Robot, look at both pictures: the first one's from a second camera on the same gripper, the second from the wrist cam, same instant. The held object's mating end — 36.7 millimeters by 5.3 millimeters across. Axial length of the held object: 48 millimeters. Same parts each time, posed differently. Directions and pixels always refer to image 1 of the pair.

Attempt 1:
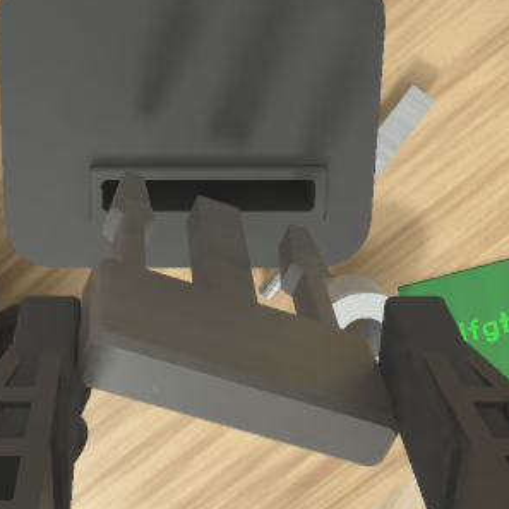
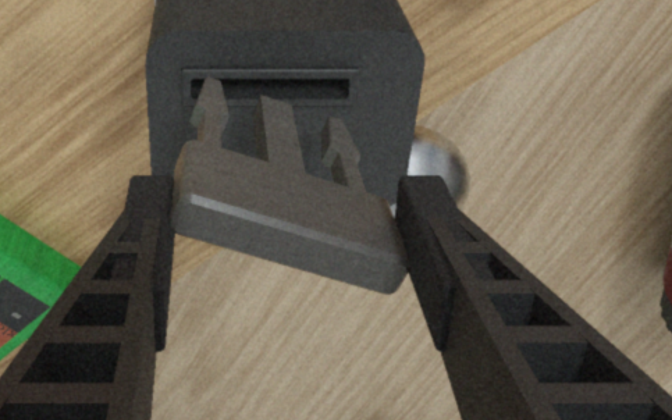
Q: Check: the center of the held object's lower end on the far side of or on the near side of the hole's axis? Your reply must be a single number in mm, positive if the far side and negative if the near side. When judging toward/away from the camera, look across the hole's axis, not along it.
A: -0.1

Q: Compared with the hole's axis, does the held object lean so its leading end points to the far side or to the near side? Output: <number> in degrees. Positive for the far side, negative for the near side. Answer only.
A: -6

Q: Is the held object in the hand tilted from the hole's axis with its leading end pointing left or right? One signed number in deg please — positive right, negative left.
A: +1

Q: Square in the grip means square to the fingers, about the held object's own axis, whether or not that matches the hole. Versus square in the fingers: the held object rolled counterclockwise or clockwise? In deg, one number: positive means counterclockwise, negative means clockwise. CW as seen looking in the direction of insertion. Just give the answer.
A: -20
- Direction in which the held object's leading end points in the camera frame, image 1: [0.00, -0.37, 0.93]

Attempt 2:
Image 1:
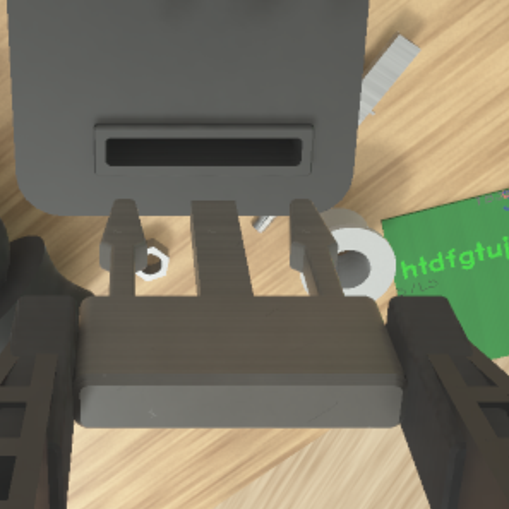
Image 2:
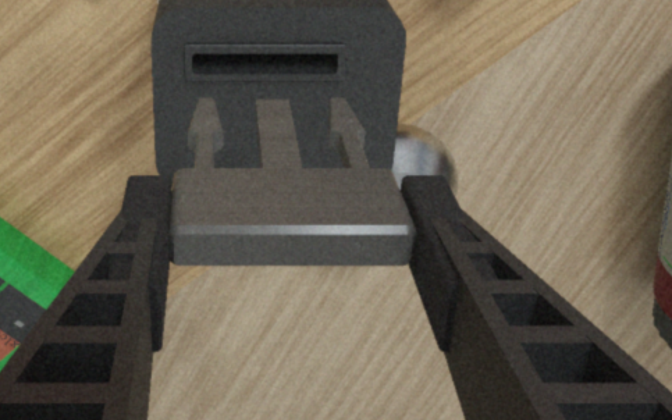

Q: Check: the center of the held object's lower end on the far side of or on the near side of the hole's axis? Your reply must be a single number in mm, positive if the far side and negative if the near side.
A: 0.0

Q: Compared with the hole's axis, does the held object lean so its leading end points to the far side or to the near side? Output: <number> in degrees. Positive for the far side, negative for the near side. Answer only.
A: 0

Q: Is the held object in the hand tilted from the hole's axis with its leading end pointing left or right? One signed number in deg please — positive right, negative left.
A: 0

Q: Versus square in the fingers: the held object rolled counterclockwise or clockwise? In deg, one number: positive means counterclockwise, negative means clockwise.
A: 0
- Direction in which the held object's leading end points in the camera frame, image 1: [0.00, -0.37, 0.93]

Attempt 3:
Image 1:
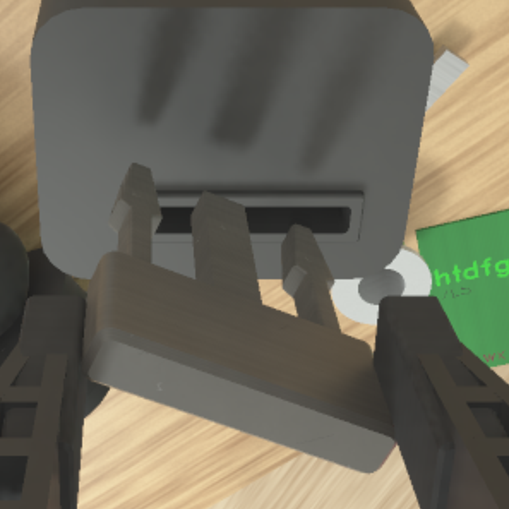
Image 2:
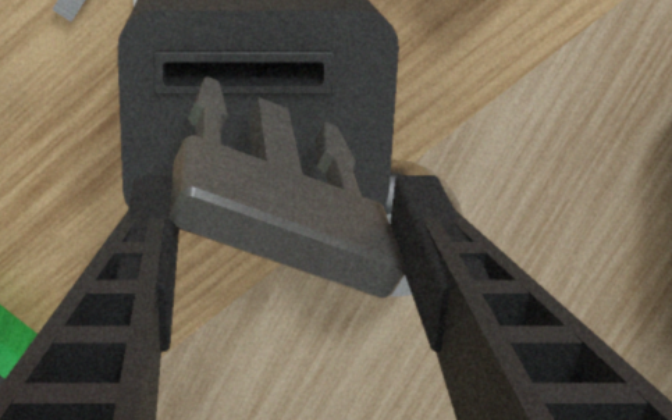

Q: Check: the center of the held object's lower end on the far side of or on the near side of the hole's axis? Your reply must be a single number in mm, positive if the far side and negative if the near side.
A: -7.6

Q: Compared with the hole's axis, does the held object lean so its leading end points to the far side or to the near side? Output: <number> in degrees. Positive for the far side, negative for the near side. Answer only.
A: +6

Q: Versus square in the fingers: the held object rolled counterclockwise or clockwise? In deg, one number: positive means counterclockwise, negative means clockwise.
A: -23
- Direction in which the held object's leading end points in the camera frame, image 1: [0.01, -0.39, 0.92]
